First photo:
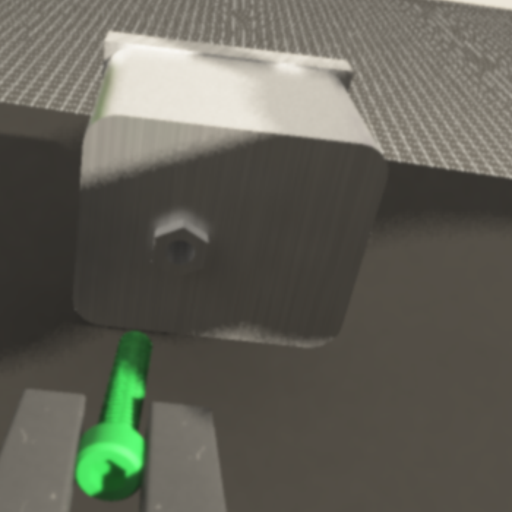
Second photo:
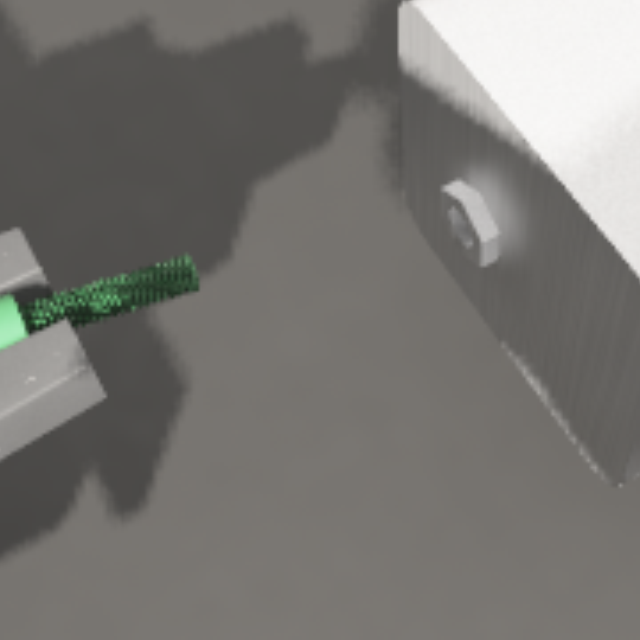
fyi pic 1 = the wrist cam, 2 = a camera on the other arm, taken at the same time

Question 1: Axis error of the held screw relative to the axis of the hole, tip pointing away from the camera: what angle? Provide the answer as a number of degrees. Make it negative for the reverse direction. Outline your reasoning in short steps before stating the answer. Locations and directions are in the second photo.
If it were straight, the held screw would be seen about 84° from end-on
It's seen about 78° from end-on
Its back end leans 84 - 78 = 6° nearer to the camera, so its tip points further from the camera
Answer: 6

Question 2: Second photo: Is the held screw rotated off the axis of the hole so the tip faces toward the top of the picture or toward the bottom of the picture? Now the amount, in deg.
down, 8°

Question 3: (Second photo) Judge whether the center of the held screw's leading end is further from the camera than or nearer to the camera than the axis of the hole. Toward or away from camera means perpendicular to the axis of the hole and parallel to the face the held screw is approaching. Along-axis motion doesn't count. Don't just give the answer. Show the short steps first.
The second photo: tip at (192, 272), hole at (461, 228)
The first photo: tip at (135, 345), hole at (179, 252)
Let g be the gap along the axis, d the offset away from the second photo's camera, and s the offset downward in the second photo
s ≈ -12.1 mm
In the second photo it looks 38.7 mm out along the axis: 0.95 g + 0.31 d + 0.01 s = 38.7
In the first photo it looks -7.4 mm across the axis (right is positive): -0.62 d + 0.78 s = -7.4
Solving: g = 41.9 mm, d = -3.3 mm
Answer: nearer

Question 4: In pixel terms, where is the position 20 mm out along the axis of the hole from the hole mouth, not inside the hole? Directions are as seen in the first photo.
(178, 308)

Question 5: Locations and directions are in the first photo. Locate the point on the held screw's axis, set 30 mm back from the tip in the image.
(107, 475)

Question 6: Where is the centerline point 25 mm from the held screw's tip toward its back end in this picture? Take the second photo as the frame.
(24, 324)

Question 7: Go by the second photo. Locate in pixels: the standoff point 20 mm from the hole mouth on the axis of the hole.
(353, 282)

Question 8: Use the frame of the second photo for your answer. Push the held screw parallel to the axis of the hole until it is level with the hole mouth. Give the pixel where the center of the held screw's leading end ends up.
(433, 157)

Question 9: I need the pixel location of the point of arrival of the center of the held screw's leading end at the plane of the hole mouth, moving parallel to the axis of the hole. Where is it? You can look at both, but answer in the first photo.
(147, 215)

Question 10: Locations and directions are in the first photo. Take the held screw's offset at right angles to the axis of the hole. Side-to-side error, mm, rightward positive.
-7.8 mm

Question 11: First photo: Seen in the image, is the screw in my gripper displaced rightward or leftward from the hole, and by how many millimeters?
Leftward, 7.8 mm
